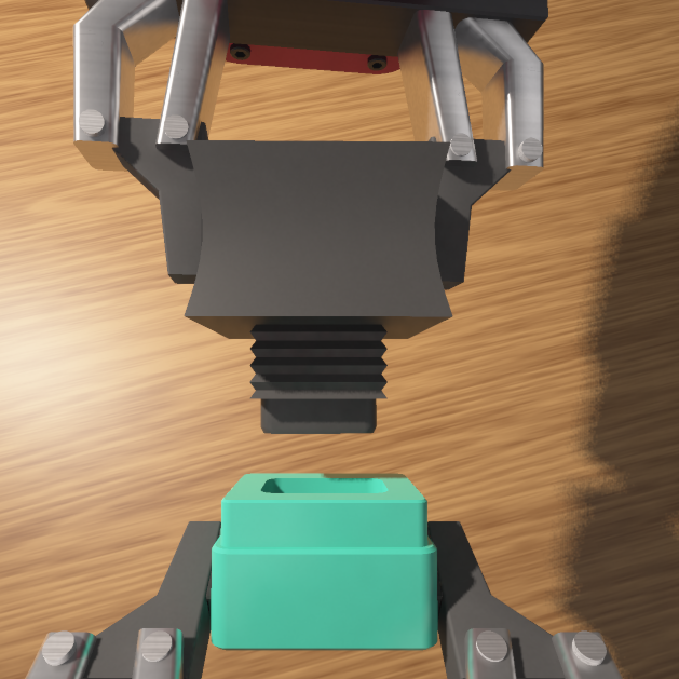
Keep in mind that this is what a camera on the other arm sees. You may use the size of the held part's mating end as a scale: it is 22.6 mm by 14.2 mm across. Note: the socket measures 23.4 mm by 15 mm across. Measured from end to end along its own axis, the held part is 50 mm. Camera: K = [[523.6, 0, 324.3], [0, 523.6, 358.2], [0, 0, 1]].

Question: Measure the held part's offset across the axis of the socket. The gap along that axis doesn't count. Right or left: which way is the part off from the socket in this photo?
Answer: It's off to the left.

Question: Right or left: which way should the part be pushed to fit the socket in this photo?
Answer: It should be pushed to the right.

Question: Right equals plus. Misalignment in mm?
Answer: -1.1 mm

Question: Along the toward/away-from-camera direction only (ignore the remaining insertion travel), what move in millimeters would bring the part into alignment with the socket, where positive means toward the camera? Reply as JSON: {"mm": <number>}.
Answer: {"mm": 5.0}

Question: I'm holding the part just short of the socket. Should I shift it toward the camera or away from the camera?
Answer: I should shift it toward the camera.
